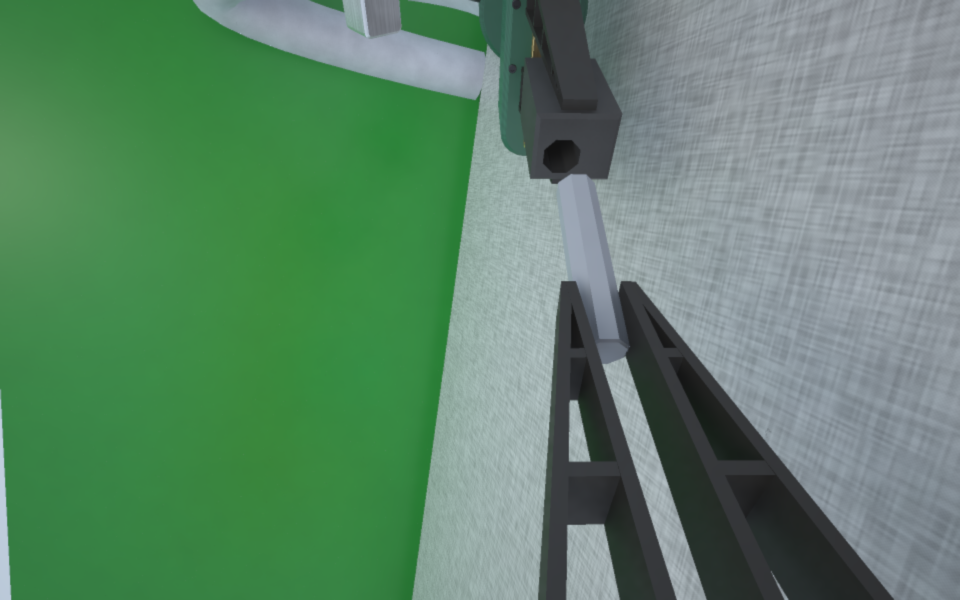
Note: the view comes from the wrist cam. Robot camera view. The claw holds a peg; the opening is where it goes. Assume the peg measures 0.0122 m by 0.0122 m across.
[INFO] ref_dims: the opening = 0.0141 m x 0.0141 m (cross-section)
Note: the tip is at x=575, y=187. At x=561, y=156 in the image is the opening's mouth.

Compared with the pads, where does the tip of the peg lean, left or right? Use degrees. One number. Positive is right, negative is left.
1

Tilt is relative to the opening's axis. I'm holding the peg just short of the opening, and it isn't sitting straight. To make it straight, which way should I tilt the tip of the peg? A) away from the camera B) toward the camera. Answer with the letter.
A

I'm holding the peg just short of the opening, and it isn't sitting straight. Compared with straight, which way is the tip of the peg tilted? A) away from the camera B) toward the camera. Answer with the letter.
B

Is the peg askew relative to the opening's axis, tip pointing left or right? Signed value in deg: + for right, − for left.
3

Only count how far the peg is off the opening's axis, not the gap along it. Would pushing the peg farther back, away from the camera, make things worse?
No

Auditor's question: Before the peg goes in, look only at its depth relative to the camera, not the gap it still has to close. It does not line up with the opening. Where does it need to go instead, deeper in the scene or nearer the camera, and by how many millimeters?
Deeper in the scene, 4.7 mm

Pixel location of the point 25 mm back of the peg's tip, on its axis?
x=584, y=241

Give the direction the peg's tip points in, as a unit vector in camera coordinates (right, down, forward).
[0.00, -0.80, 0.59]

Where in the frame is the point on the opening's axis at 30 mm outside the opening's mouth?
x=572, y=200

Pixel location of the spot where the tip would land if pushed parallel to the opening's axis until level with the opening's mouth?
x=563, y=144
